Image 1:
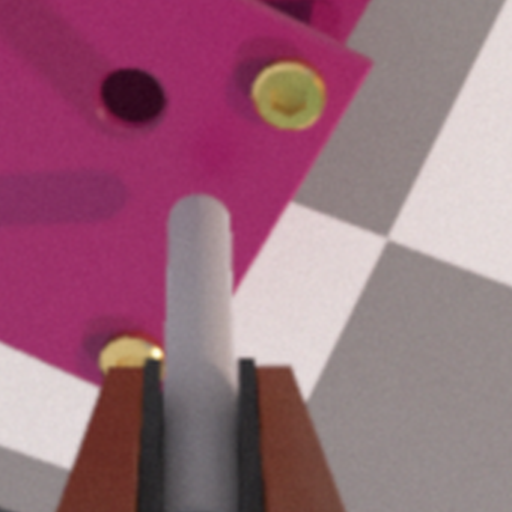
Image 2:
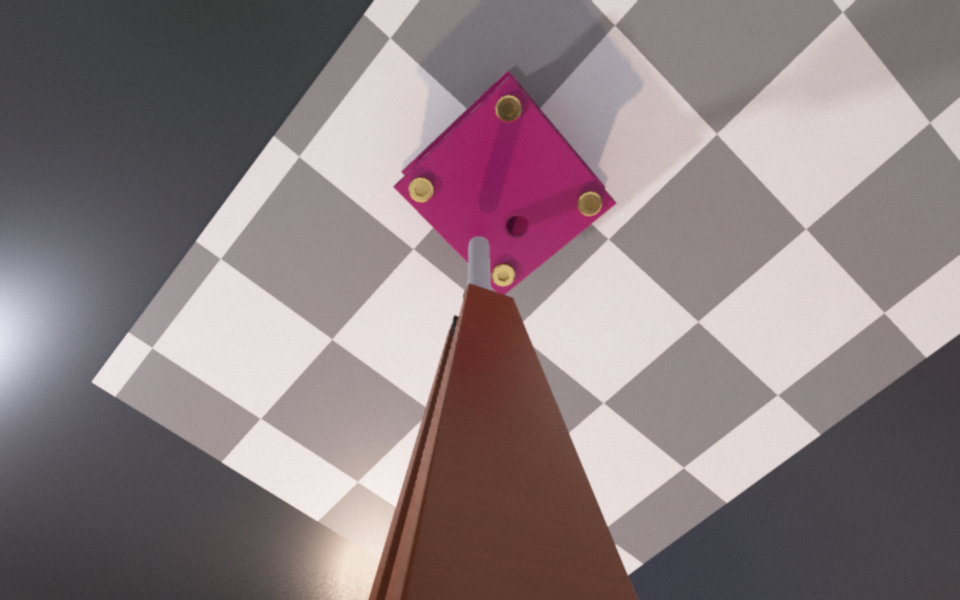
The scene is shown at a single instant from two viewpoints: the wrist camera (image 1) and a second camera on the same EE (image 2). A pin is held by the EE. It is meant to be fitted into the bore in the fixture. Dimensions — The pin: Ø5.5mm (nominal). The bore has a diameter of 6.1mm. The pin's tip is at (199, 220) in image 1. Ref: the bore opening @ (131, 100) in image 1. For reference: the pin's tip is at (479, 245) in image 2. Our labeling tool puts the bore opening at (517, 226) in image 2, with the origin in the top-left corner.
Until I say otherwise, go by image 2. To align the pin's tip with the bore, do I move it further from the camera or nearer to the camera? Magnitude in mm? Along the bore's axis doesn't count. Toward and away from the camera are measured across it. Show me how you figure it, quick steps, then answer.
Image 2: tip at (479, 245), bore at (517, 226)
Image 1: tip at (199, 220), bore at (131, 100)
Let g be the gap along the axis, d the offset away from image 2's camera, and s the offset to the right in image 2
s ≈ -10.6 mm
In image 2 it looks 3.4 mm out along the axis: 0.31 g + 0.95 d + 0.09 s = 3.4
In image 1 it looks 8.6 mm out along the axis: 0.45 g - 0.59 d - 0.68 s = 8.6
Solving: g = 6.4 mm, d = 2.5 mm
Answer: 2.5 mm nearer
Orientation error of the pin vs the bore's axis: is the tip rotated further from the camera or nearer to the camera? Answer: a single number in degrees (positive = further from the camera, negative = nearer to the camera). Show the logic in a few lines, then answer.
Tip at (479, 245)
20 mm back along its center line: (479, 281)
If it were straight, that would be at (477, 273)
The difference has a component of 8.5 px further from the camera
At about 3.84 px/mm, that's 8.5 / 3.84 = 2.2 mm
Its back end leans asin(2.2 / 20) = 6° that way, so its tip points nearer to the camera
Answer: -6
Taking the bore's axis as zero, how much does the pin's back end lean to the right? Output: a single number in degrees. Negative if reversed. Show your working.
Tip at (479, 245)
20 mm back along its center line: (479, 281)
If it were straight, that would be at (477, 273)
The difference has a component of 0.5 px to the right
At about 4.15 px/mm, that's 0.5 / 4.15 = 0.1 mm
Its back end leans asin(0.1 / 20) = 0° that way
Answer: 0
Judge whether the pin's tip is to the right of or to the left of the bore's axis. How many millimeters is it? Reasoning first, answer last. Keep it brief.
Tip at (479, 245), bore at (517, 226)
Gap along the axis ≈ 6.4 mm
Pushed straight in, it lands at (479, 237)
Its miss has a component of 38.3 px to the left
Scale that way ≈ 3.6 px/mm
Offset = 38.3 / 3.6 = 10.6 mm
Answer: 10.6 mm left
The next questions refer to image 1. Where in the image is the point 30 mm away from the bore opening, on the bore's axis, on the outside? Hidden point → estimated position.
(82, 267)
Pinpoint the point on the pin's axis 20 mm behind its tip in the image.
(199, 329)
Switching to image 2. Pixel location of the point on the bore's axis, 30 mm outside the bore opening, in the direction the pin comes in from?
(522, 266)
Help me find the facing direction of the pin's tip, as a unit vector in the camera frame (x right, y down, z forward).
[-0.02, -0.51, 0.86]
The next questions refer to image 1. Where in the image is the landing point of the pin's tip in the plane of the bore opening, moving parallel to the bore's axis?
(205, 187)
